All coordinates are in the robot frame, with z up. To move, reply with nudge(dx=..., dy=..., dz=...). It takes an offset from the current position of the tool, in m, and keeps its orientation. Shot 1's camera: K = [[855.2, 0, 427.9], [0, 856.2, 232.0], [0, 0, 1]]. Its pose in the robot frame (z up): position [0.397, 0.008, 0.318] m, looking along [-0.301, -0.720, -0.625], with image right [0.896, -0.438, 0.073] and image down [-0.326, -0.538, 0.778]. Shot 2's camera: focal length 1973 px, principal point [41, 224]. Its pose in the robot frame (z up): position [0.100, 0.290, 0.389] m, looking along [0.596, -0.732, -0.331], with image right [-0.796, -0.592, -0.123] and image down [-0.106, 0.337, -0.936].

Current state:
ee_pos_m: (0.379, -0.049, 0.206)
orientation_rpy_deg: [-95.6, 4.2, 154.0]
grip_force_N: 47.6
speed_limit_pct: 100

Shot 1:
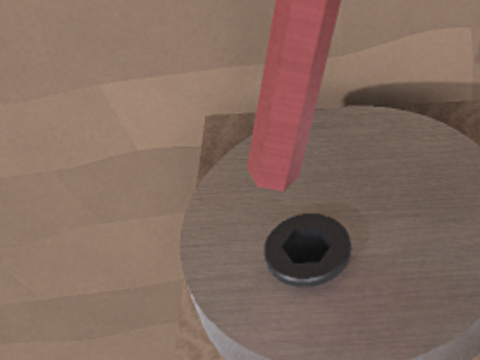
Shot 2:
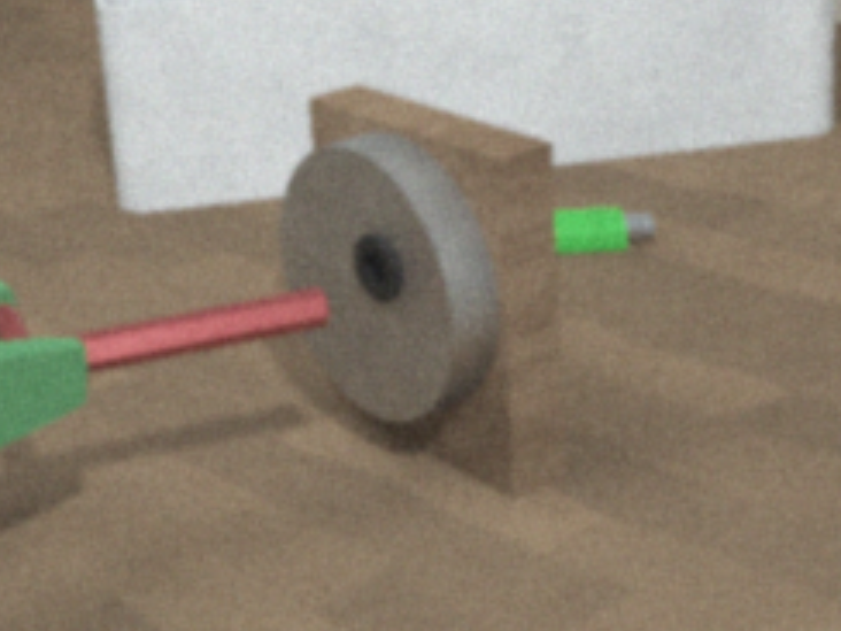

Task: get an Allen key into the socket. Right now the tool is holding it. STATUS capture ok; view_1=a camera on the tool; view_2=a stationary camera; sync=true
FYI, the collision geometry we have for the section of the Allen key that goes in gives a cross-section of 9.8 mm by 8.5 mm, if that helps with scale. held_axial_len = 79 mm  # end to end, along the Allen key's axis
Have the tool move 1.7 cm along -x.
nudge(dx=-0.017, dy=0.000, dz=0.000)
